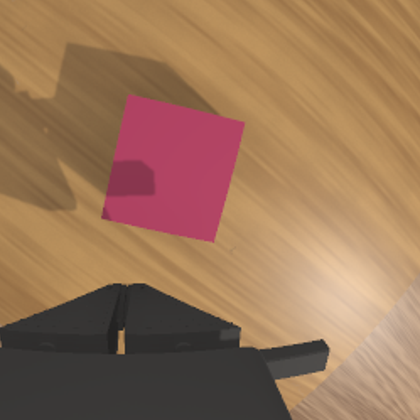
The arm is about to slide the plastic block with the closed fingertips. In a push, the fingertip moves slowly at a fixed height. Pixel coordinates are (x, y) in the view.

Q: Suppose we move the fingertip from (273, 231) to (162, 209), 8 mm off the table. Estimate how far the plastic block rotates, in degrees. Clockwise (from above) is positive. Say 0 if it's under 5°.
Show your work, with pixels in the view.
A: In the view, it goes mostly left.
The center of mass is at (170, 165).
The push's line passes below the center of mass.
Pushing left, below the center of mass, turns it clockwise.
Answer: 53
